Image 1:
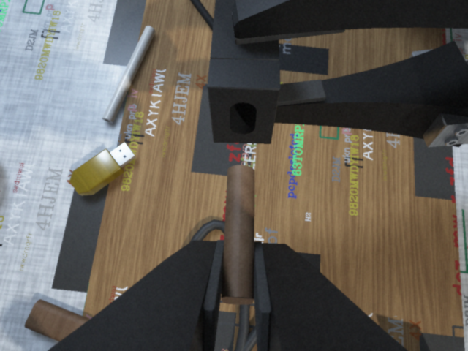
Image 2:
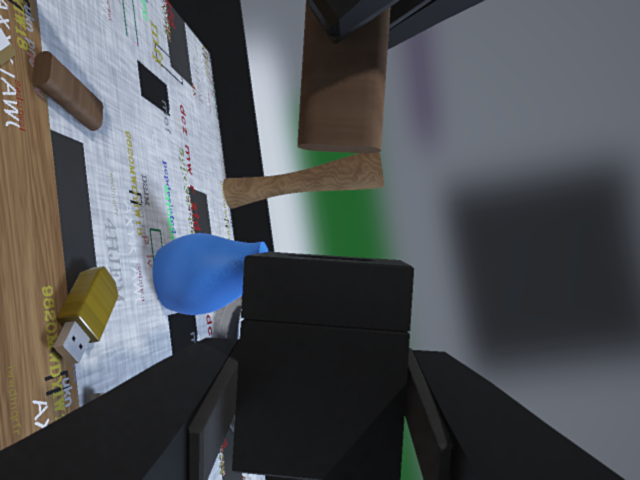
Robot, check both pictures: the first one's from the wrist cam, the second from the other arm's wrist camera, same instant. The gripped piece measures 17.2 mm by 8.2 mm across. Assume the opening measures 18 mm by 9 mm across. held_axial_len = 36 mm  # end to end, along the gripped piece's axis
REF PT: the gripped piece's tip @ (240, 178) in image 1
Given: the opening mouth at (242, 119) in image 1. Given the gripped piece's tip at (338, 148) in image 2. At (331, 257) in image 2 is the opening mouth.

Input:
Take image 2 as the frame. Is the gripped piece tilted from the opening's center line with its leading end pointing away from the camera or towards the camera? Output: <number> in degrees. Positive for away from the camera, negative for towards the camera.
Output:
0.2
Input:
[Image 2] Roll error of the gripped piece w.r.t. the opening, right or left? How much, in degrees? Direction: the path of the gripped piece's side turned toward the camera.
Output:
0.0°
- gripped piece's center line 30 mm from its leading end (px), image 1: (238, 277)
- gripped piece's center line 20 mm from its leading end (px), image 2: (345, 50)
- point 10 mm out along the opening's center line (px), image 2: (334, 209)
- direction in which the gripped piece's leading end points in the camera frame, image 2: [-0.06, 1.00, 0.02]
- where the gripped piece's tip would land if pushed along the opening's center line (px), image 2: (332, 257)
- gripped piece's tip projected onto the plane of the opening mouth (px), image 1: (242, 119)
